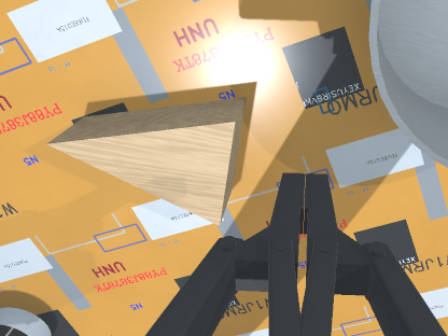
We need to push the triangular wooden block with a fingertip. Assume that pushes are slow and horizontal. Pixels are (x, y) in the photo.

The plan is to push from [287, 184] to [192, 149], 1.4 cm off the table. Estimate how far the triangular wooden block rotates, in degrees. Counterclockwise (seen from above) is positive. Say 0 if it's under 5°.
0
